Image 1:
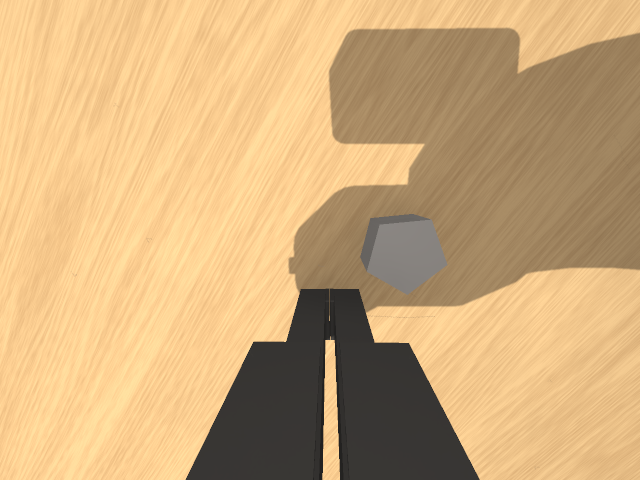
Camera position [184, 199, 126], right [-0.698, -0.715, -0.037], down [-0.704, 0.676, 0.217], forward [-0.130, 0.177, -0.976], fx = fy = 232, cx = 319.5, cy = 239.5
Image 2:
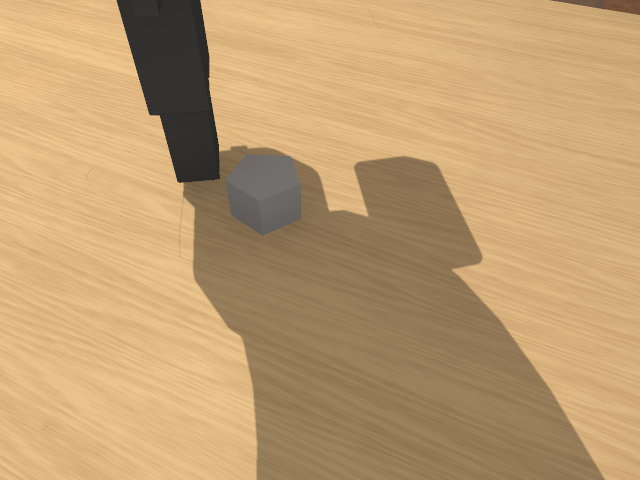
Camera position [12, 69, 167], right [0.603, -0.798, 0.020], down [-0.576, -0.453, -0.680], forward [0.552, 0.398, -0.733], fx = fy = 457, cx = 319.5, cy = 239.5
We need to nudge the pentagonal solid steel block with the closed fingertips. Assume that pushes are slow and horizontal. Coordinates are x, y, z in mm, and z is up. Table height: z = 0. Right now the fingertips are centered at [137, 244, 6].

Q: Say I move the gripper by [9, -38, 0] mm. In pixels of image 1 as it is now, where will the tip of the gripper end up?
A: [369, 250]

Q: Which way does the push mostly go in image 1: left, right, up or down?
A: up

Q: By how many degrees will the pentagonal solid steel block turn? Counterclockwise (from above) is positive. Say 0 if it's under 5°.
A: -24

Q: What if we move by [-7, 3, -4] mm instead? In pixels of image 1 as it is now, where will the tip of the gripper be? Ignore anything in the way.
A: [334, 314]

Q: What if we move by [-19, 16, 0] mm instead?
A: [332, 344]

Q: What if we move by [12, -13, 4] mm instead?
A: [331, 280]
